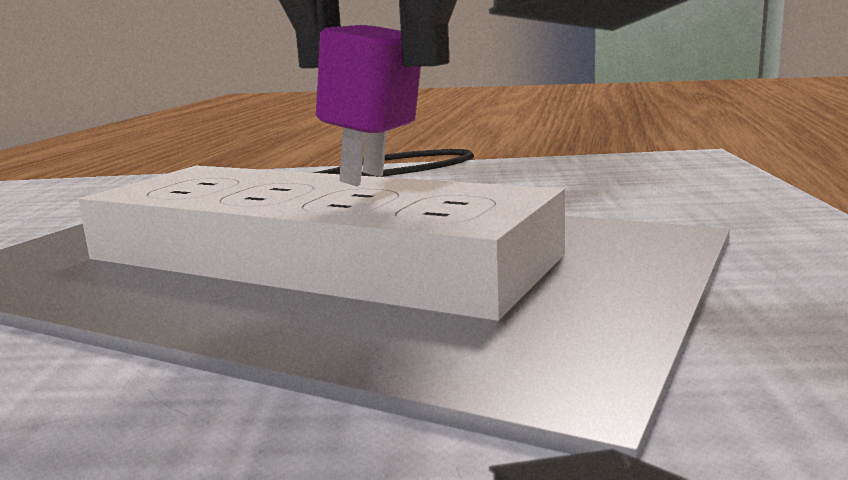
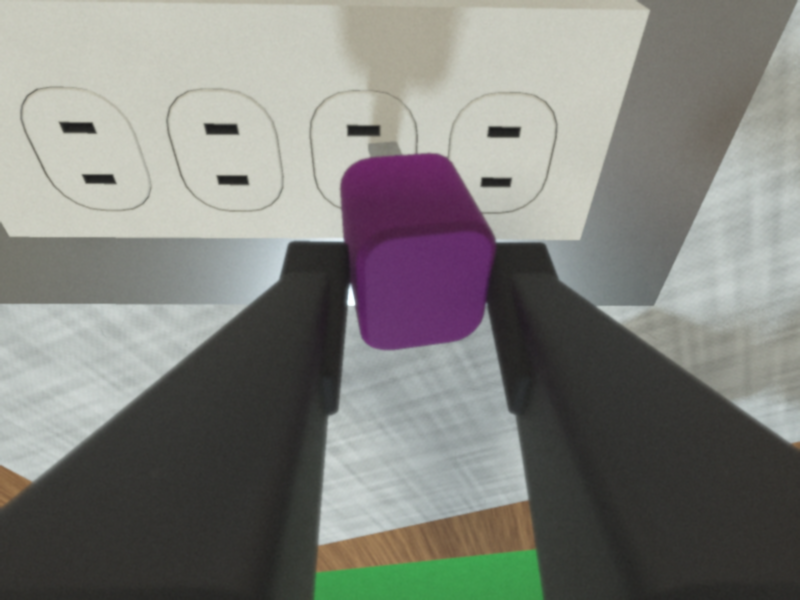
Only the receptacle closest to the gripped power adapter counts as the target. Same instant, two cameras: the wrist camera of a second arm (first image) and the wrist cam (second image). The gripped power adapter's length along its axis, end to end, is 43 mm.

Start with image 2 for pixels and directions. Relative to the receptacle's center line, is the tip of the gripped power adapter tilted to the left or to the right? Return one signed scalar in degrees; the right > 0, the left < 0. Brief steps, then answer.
Tip at x=382, y=171
30 mm back along its center line: x=410, y=250
If it were straight, that would be at x=380, y=252
The difference has a component of 30.4 px to the right
At about 5.52 px/mm, that's 30.4 / 5.52 = 5.5 mm
Its tail end leans asin(5.5 / 30) = 11° that way, so its tip points to the left
Answer: -11
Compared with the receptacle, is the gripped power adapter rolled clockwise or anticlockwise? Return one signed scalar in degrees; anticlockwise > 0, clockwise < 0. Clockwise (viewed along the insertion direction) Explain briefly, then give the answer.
Across its tip, its midline runs from x=368, y=172 to x=396, y=170
Matched to the receptacle, that would run from x=368, y=172 to x=396, y=170
So it's rolled about 0°
Answer: 0
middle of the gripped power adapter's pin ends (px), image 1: x=361, y=179
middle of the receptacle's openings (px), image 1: x=351, y=200
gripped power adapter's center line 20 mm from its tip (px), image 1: x=367, y=112
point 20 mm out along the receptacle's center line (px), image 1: x=345, y=134
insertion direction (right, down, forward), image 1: [0.05, 0.95, 0.30]
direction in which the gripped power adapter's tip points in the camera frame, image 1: [-0.11, 0.92, 0.37]
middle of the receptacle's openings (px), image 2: x=364, y=156
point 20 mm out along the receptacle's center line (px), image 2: x=360, y=202
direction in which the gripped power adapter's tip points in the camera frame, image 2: [-0.20, -0.66, 0.73]
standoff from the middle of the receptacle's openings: 6.9 mm
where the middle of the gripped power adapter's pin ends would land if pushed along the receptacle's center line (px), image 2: x=382, y=157
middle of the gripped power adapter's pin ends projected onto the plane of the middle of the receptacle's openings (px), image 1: x=363, y=201
